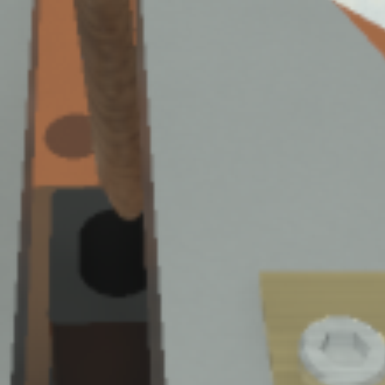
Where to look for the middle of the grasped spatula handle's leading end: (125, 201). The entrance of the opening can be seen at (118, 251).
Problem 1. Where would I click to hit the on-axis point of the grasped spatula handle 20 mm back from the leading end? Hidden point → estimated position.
(114, 106)
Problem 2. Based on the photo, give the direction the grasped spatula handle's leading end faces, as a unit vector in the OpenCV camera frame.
[0.09, 0.78, 0.62]
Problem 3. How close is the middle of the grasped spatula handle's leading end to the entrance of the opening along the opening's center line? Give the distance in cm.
1.36 cm
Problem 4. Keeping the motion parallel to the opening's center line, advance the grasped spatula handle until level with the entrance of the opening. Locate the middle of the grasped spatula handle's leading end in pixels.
(127, 266)
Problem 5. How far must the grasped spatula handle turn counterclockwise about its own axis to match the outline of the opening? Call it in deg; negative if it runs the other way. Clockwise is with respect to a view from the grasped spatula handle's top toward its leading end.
-21
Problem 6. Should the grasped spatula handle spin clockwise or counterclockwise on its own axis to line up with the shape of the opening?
clockwise
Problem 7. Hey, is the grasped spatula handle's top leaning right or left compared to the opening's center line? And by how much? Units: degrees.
3° left
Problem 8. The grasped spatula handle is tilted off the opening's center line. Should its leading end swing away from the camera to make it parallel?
no
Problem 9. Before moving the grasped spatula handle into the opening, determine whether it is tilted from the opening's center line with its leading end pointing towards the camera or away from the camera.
away
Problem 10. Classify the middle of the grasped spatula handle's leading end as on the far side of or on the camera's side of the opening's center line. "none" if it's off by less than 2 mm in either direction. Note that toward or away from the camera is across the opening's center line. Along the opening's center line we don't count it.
camera's side
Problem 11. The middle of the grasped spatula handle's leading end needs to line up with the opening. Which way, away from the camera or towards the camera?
away
